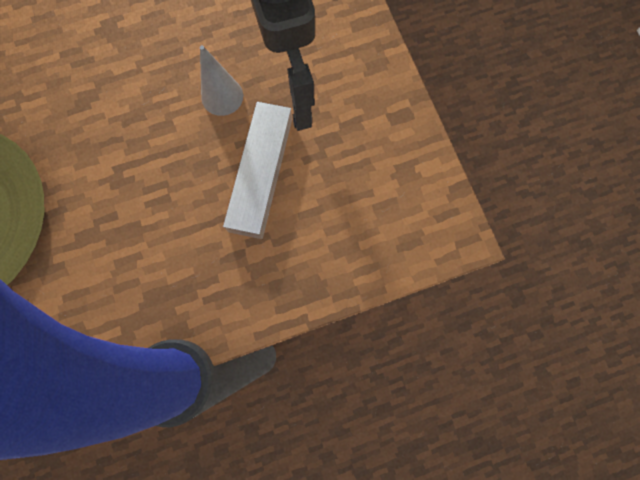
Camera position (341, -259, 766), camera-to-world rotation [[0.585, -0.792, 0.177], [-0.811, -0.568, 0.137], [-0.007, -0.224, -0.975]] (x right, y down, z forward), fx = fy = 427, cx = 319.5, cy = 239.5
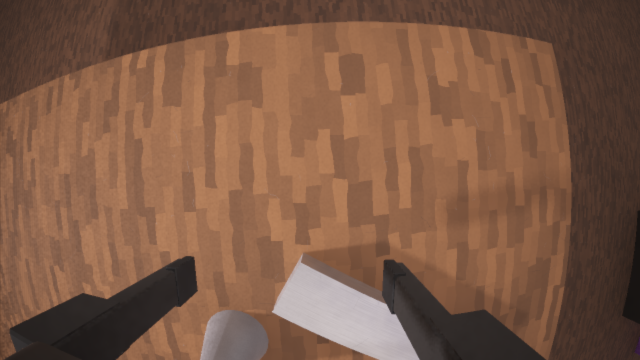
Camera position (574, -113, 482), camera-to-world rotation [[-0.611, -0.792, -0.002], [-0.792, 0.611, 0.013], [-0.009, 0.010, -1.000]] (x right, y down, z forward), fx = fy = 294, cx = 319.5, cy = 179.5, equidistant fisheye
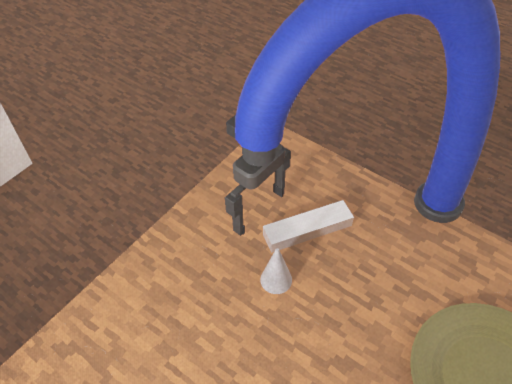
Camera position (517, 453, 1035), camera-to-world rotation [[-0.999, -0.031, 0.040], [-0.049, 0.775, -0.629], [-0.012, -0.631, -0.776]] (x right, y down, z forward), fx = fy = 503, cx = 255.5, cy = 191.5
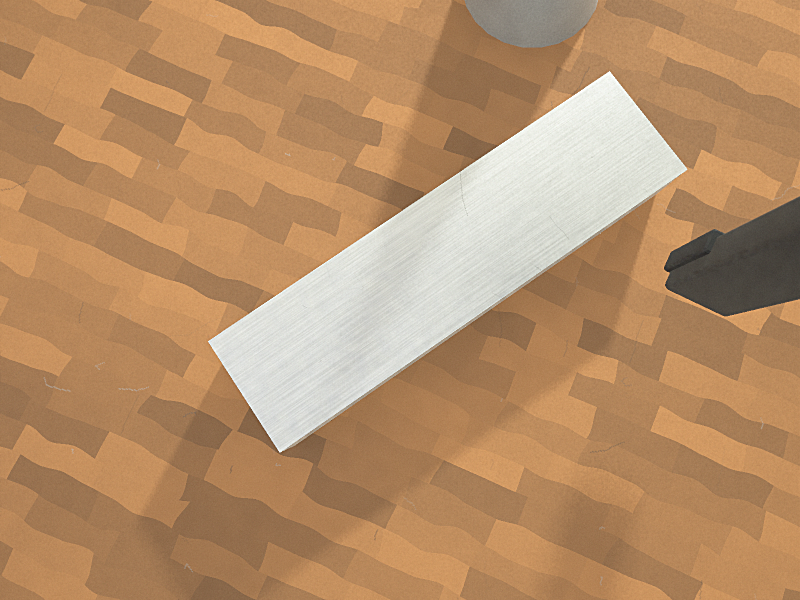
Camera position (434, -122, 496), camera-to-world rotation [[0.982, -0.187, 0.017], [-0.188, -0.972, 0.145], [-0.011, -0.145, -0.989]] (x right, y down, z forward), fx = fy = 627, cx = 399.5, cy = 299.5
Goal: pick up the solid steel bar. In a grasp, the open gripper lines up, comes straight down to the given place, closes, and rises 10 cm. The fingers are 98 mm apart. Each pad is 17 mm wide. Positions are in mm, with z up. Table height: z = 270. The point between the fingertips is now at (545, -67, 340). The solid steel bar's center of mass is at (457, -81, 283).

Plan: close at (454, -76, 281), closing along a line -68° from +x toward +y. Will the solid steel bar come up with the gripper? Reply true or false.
true
